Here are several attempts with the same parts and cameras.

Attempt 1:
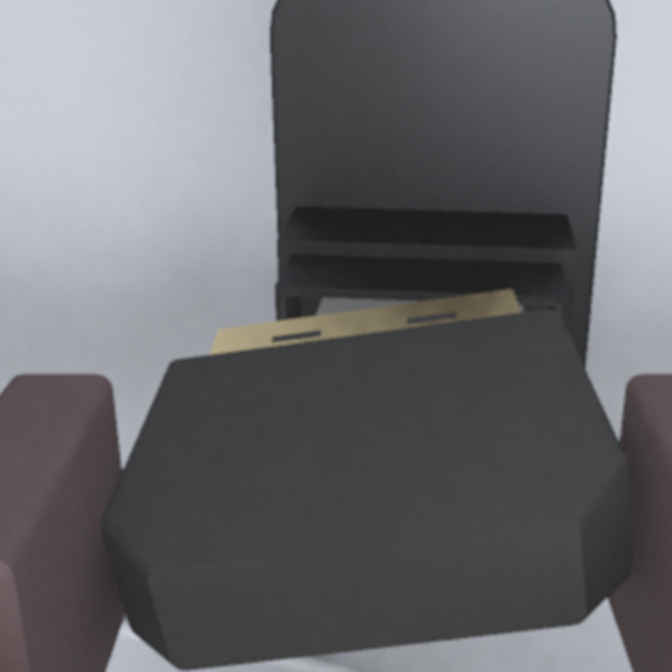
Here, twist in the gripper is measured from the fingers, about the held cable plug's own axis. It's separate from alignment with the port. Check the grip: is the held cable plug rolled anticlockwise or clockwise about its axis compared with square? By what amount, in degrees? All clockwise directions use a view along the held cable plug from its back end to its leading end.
anticlockwise, 8 deg

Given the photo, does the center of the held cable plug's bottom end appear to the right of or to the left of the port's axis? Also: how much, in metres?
left, 0.0057 m

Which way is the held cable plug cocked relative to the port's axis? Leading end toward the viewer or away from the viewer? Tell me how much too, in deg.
away, 1 deg

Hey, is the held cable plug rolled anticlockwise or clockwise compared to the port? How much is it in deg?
anticlockwise, 8 deg

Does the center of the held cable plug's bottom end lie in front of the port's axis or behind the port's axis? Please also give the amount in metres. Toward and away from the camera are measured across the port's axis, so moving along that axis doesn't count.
in front, 0.0037 m
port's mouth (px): (418, 332)
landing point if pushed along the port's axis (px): (379, 298)

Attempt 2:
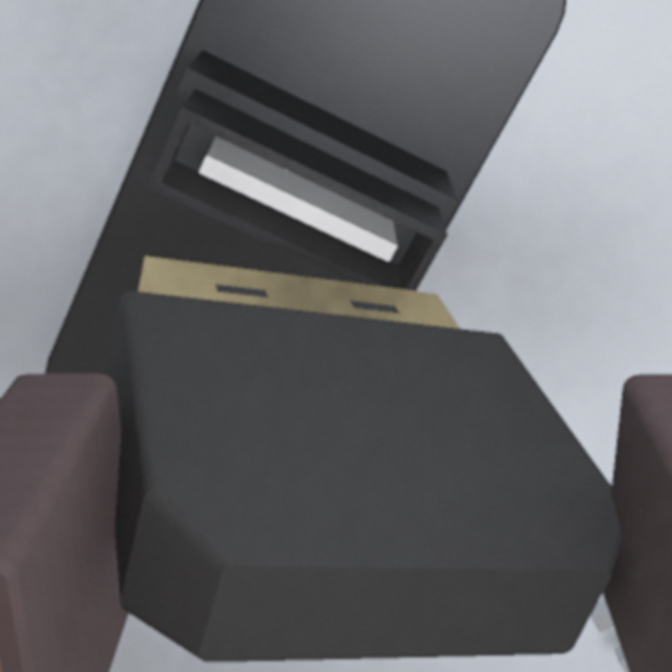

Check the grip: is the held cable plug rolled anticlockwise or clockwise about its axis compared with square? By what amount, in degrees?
clockwise, 17 deg

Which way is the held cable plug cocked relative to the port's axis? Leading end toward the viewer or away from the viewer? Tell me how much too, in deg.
toward, 6 deg

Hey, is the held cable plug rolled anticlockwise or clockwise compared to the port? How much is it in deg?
anticlockwise, 12 deg

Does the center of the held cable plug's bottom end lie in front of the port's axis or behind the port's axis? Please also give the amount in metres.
behind, 0.0049 m
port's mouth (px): (299, 211)
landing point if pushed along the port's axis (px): (297, 247)

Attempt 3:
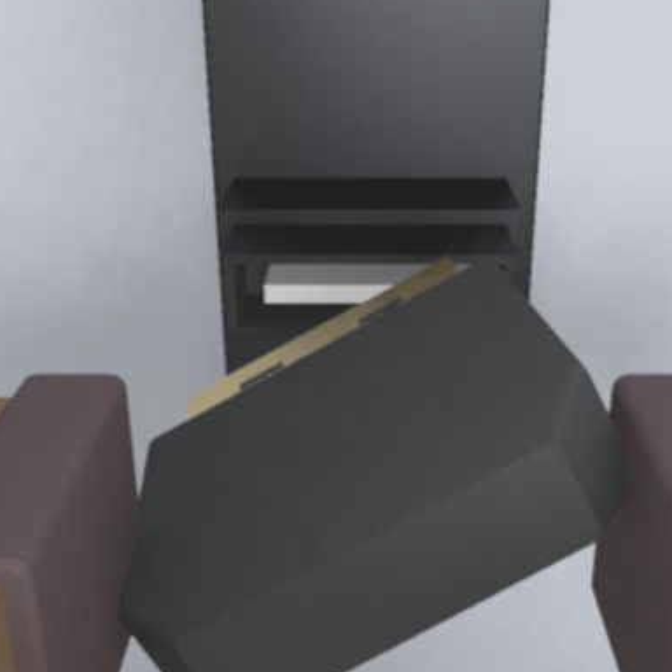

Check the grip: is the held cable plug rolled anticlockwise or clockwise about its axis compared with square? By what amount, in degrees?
anticlockwise, 28 deg

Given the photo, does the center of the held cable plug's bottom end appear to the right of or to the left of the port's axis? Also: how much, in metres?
left, 0.0041 m

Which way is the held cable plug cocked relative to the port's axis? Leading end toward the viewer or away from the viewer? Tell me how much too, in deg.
away, 4 deg

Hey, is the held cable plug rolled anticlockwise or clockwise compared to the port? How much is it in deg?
anticlockwise, 28 deg

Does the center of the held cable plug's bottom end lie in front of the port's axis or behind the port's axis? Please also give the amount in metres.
behind, 0.0018 m
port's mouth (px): (370, 296)
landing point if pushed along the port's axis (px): (337, 307)

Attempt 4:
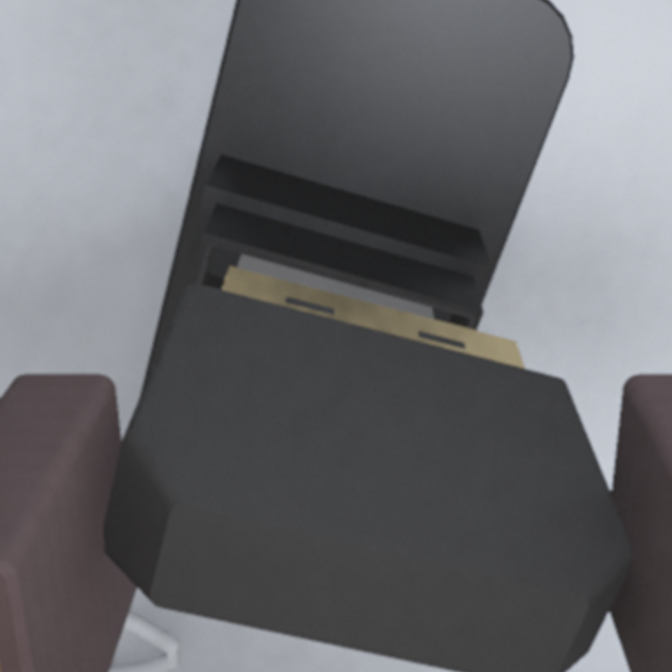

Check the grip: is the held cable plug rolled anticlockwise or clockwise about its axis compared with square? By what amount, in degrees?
clockwise, 16 deg

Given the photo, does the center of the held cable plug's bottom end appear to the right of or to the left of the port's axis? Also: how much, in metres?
right, 0.0039 m

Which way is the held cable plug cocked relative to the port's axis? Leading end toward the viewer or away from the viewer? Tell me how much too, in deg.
0 deg

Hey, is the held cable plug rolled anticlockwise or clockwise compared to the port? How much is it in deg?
anticlockwise, 1 deg

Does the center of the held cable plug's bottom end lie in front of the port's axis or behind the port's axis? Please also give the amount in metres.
in front, 0.0036 m
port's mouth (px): (334, 312)
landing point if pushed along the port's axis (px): (365, 286)

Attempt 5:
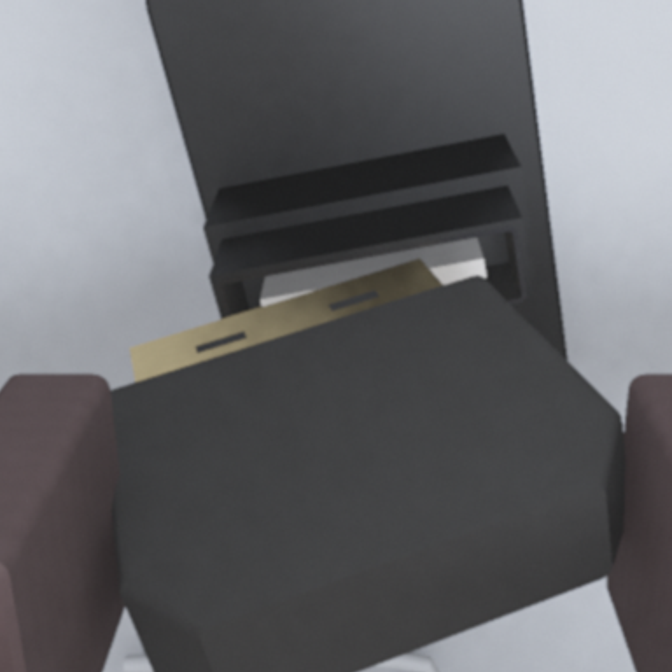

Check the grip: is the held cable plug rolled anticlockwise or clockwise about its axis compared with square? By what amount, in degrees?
anticlockwise, 11 deg

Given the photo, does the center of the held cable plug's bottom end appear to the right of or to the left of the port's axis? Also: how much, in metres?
left, 0.0097 m

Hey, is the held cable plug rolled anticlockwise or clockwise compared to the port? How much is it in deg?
0 deg

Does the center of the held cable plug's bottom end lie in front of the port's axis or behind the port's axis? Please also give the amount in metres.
behind, 0.0027 m
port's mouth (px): (372, 291)
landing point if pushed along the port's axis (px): (289, 306)

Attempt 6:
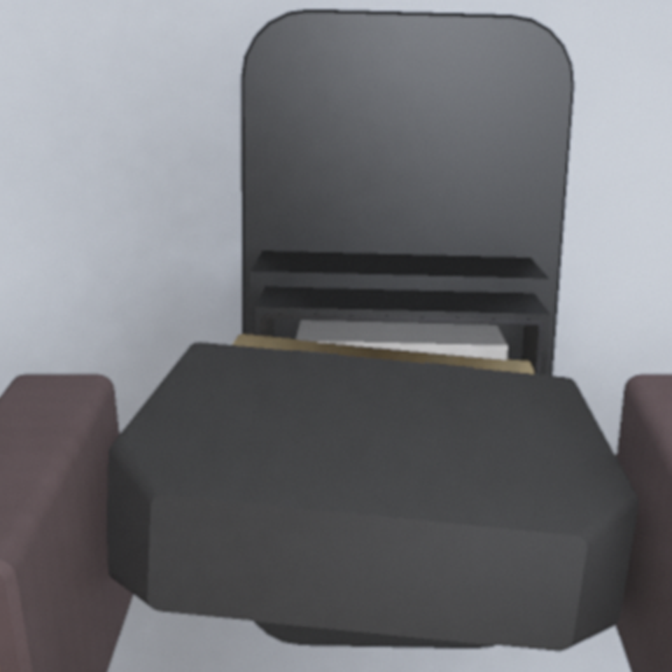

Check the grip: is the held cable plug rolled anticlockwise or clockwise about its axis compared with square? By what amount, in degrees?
clockwise, 5 deg

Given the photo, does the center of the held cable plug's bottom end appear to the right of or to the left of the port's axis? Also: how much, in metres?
left, 0.0028 m

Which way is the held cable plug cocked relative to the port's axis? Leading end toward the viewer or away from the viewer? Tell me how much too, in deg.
0 deg

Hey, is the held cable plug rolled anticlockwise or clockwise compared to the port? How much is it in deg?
clockwise, 4 deg

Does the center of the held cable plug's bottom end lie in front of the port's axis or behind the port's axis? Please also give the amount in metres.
in front, 0.0003 m
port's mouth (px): (401, 354)
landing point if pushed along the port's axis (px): (379, 354)

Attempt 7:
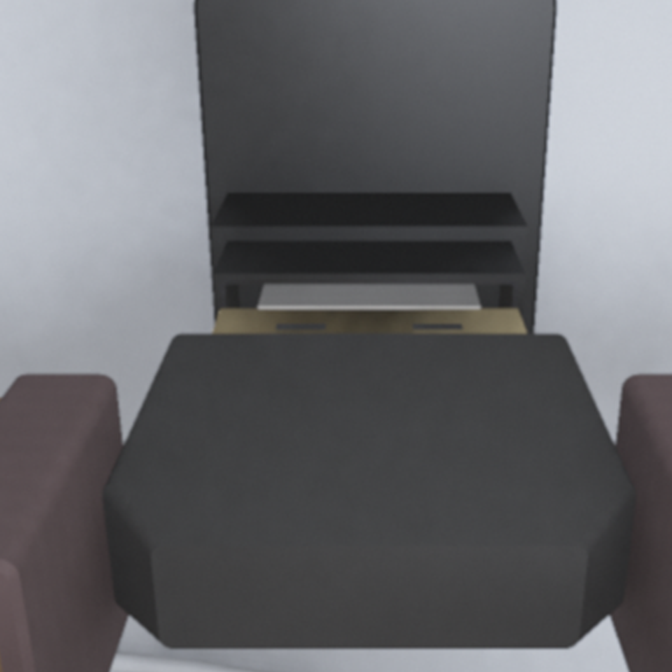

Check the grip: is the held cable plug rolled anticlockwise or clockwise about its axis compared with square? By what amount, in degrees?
0 deg

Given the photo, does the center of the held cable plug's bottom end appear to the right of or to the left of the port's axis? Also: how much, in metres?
0.0000 m

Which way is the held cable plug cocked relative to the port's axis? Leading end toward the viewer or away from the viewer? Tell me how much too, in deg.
0 deg

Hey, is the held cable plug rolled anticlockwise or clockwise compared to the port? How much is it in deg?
0 deg

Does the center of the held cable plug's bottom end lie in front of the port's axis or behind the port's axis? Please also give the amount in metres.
0.0000 m
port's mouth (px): (369, 317)
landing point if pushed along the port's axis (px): (369, 317)

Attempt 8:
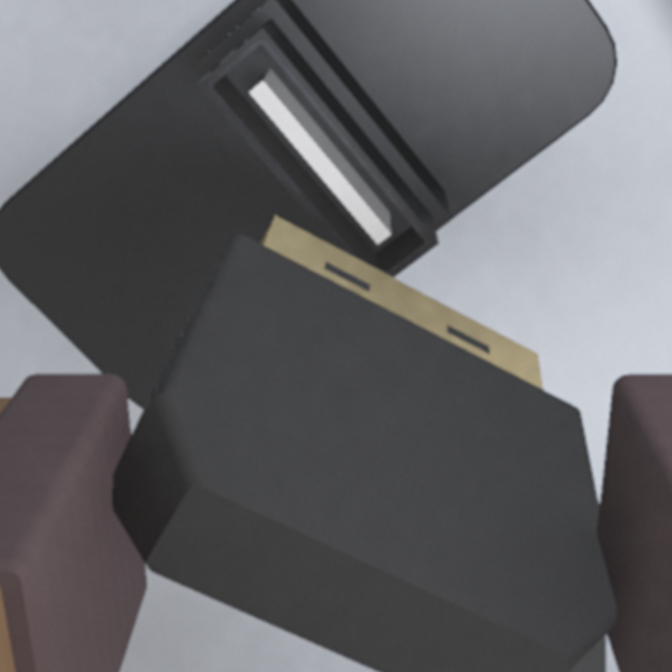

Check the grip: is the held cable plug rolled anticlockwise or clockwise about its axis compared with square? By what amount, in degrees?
clockwise, 29 deg

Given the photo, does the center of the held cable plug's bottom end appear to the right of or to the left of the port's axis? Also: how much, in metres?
right, 0.0096 m

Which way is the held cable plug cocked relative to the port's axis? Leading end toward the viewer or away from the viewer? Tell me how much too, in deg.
toward, 7 deg

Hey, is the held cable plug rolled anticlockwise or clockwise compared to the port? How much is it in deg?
anticlockwise, 22 deg

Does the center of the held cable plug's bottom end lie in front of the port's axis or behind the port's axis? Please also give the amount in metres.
behind, 0.0097 m
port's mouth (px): (322, 166)
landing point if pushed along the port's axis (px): (388, 238)
